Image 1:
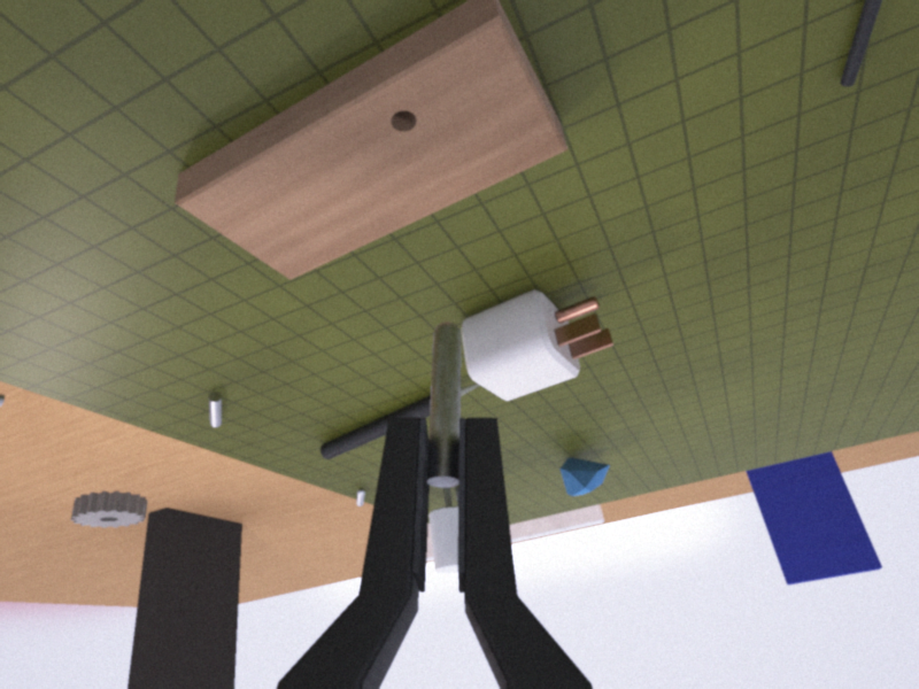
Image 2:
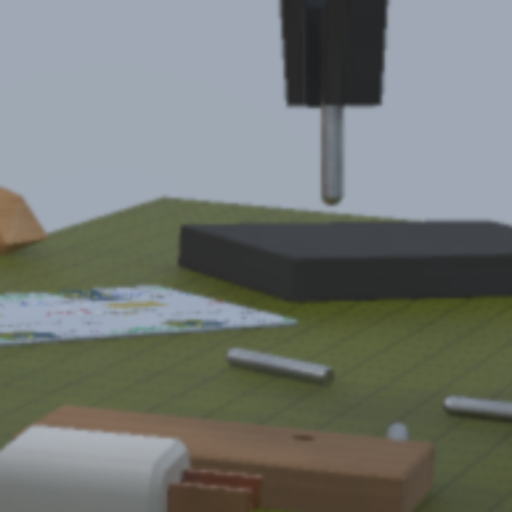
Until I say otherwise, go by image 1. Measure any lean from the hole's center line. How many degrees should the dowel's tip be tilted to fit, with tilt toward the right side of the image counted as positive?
-8°
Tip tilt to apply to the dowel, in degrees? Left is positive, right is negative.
+8°
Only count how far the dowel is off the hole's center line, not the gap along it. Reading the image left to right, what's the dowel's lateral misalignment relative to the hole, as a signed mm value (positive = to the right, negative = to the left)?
+3.4 mm
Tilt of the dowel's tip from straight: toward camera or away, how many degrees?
Away, 4°
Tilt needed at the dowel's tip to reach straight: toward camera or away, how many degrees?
Toward, 4°
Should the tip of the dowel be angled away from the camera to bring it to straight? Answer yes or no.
no
